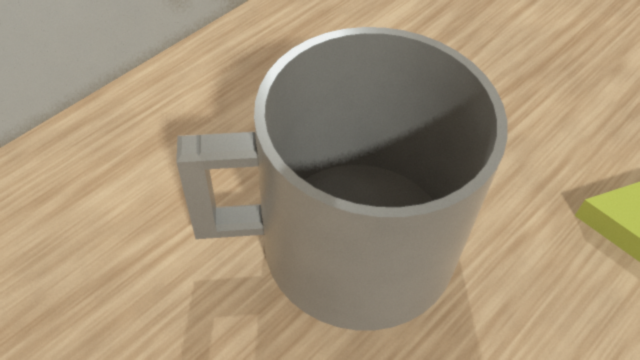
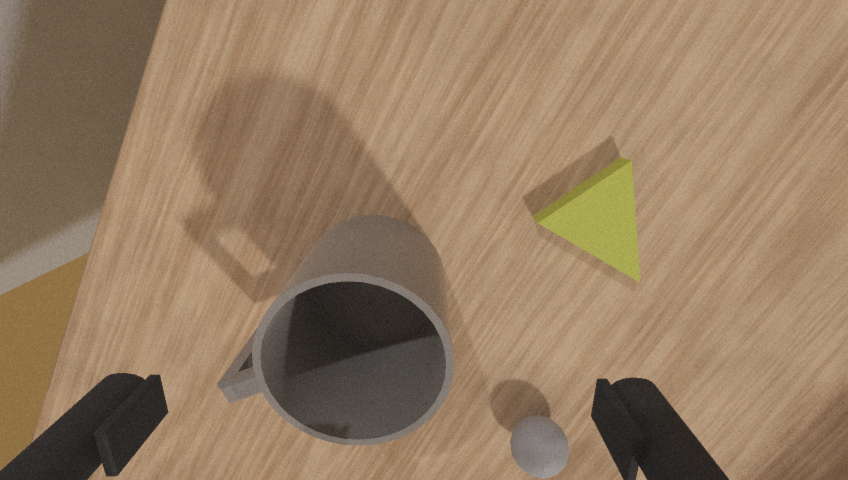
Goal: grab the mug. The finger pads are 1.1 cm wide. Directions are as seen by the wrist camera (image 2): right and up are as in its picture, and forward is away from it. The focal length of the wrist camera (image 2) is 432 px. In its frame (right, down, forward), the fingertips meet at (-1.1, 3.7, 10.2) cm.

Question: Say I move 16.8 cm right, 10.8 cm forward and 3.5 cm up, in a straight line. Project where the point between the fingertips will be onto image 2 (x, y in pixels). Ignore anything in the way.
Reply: (747, 242)

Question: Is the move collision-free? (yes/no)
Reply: yes
